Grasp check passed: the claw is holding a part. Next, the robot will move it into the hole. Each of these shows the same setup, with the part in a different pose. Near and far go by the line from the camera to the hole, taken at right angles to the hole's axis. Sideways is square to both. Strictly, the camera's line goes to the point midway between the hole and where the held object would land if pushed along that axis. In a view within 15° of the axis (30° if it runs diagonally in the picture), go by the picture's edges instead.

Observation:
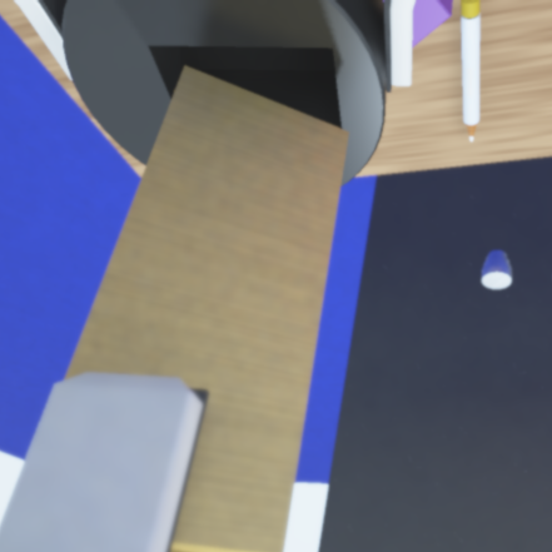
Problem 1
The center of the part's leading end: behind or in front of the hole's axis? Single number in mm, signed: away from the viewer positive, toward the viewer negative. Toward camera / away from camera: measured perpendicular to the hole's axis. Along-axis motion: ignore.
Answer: 1

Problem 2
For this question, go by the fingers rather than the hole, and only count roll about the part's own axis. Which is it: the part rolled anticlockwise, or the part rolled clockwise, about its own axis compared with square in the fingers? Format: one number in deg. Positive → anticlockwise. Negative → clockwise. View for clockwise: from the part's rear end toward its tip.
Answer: -25

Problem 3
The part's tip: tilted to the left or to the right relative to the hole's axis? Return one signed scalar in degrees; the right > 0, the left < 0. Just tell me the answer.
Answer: 3

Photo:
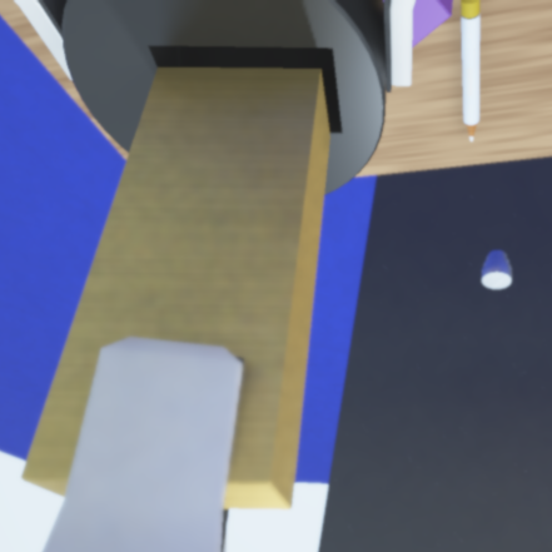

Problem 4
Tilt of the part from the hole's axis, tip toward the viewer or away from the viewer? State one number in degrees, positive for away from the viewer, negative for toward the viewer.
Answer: 0

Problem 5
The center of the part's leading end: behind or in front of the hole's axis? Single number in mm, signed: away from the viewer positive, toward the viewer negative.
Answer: 1

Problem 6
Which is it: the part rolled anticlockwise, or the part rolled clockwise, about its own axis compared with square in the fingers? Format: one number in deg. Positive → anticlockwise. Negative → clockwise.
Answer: 15

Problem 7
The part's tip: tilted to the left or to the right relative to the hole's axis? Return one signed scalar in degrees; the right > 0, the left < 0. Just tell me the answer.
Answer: 0

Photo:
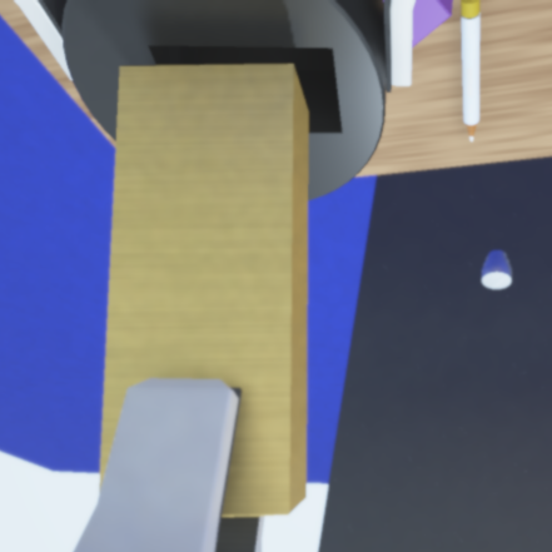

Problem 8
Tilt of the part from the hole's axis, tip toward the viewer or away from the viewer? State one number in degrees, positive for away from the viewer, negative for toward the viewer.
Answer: -18

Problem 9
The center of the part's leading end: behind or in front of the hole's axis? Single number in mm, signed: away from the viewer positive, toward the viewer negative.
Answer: -2

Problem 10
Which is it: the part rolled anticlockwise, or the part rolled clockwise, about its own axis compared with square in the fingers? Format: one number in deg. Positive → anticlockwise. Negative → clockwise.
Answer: 0

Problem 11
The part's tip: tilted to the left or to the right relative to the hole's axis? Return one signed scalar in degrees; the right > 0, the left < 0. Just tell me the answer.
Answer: -10

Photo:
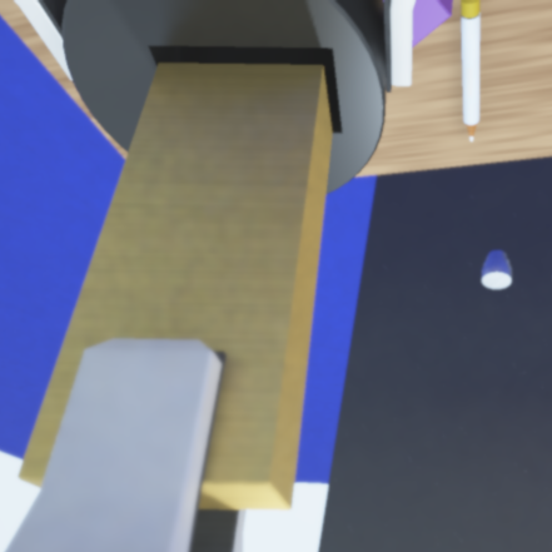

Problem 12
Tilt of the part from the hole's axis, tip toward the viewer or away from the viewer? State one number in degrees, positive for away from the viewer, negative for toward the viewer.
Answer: 0

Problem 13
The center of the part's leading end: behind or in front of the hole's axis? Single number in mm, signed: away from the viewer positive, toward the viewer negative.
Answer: 0

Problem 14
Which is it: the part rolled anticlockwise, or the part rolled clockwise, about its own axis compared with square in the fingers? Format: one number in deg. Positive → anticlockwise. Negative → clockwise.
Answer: 0

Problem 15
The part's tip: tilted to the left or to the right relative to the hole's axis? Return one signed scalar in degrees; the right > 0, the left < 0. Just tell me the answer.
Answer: 0

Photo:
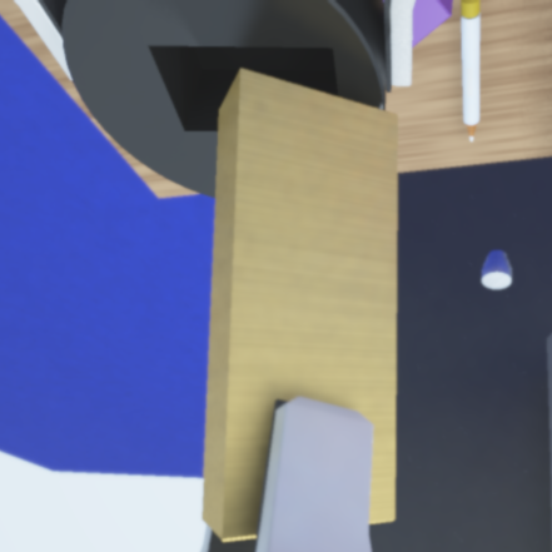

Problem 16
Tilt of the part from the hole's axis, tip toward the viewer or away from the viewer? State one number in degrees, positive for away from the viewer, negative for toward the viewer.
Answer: -21

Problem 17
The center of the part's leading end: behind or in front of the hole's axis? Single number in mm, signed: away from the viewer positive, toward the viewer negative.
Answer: -4

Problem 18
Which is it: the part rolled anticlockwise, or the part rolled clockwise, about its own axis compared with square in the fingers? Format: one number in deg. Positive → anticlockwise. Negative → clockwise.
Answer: 6

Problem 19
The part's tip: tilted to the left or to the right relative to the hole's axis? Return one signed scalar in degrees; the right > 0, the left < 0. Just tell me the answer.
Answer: -8

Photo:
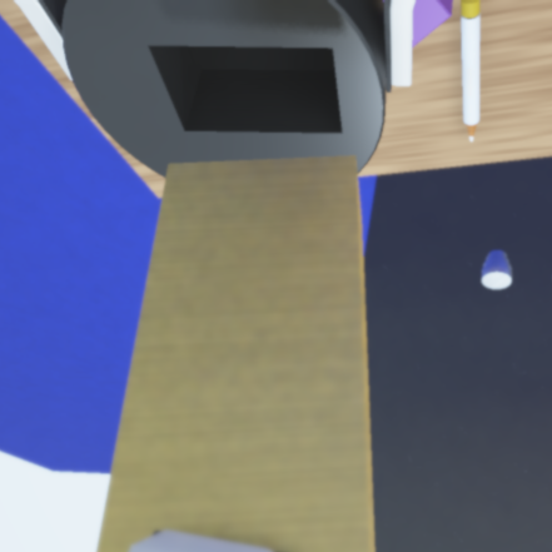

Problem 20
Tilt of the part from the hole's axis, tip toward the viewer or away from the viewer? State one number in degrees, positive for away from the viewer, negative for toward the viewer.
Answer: 2

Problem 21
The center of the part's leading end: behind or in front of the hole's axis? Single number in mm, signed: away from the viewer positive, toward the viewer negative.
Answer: -3

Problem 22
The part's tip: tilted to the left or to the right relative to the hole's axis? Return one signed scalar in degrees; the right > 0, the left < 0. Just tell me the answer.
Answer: -4

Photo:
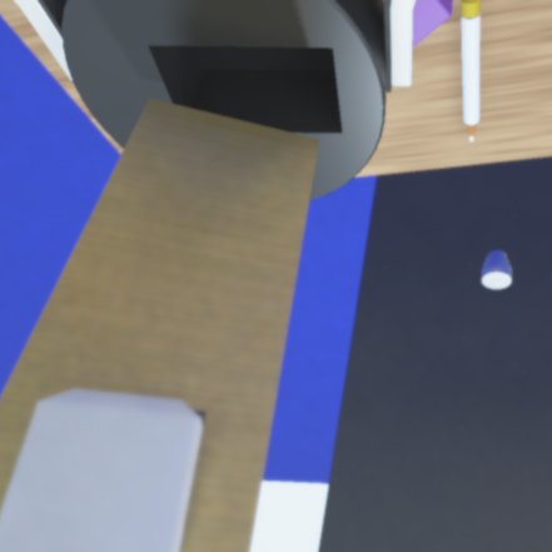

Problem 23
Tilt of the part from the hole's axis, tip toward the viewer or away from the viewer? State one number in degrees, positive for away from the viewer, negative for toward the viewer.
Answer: 7

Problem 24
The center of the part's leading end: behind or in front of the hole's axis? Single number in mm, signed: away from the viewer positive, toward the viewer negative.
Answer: 4

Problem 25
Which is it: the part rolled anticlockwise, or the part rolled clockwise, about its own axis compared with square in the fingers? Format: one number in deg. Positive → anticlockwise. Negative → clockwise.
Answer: 0

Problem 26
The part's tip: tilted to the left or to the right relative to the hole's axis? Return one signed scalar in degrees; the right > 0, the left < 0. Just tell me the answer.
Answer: 3

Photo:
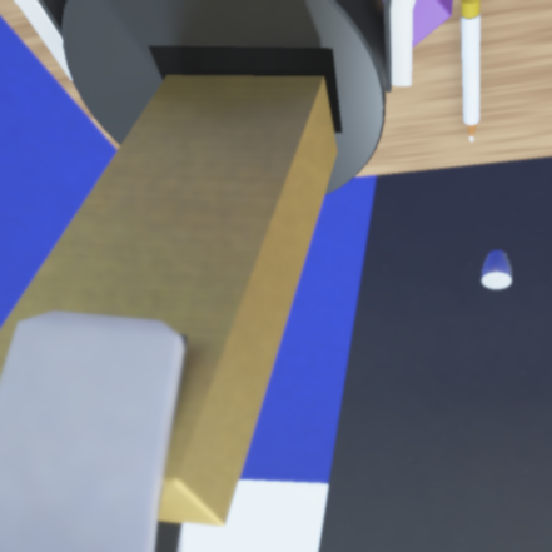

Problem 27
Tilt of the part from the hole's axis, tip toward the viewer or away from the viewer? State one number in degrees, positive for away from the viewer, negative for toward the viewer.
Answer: 4

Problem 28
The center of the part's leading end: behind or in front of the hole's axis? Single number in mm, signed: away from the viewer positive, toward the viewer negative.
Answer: 1

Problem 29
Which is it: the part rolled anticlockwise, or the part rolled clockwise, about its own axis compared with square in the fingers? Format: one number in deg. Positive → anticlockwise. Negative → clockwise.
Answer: 19

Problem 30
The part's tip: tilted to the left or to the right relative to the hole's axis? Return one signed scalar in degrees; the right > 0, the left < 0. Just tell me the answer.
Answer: 8
